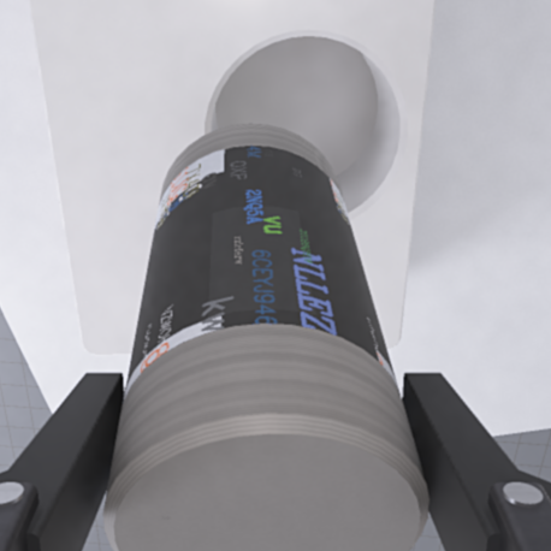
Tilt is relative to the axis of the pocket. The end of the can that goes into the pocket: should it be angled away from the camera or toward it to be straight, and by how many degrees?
Away from the camera, 9°
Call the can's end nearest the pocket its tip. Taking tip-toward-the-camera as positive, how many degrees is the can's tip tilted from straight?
9 degrees
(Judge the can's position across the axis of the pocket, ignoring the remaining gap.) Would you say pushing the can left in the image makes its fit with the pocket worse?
Yes
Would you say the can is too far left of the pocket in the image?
Yes
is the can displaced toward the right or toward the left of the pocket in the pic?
toward the left
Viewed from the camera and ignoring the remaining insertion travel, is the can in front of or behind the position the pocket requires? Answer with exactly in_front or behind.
behind
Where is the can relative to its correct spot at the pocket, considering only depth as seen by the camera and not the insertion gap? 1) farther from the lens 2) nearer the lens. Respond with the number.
1
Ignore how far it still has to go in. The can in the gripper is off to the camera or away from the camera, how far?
Away from the camera, 9.9 mm.
